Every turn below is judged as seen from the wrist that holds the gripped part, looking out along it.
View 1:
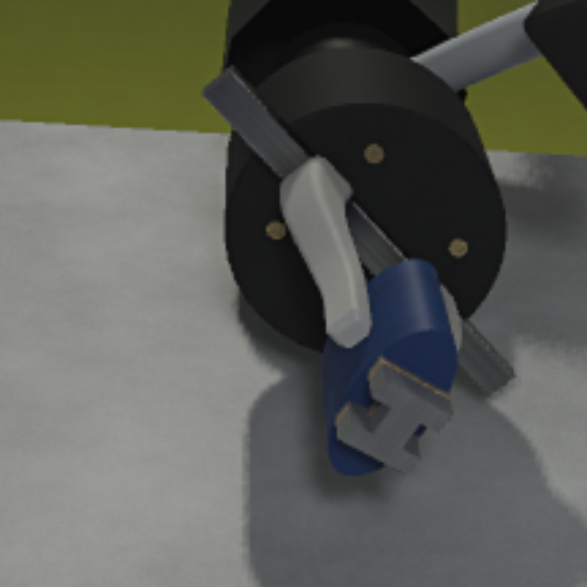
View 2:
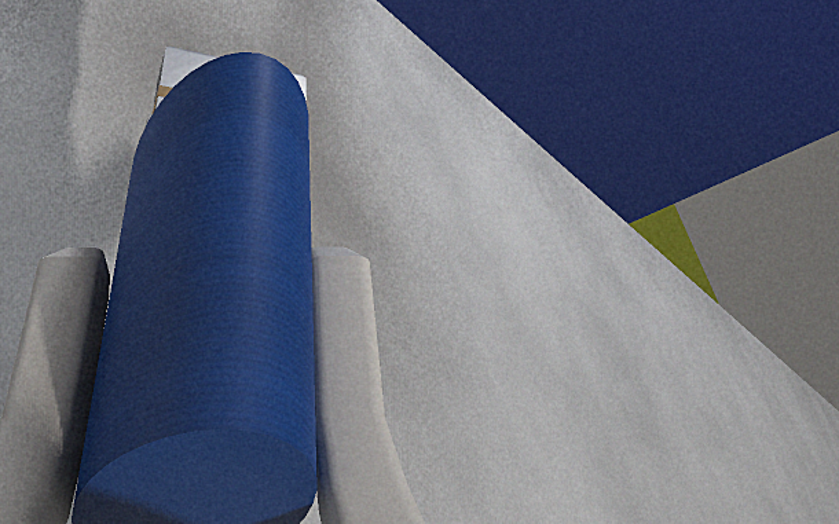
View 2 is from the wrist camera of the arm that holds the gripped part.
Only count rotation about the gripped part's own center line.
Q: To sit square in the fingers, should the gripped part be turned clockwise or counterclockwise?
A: counterclockwise
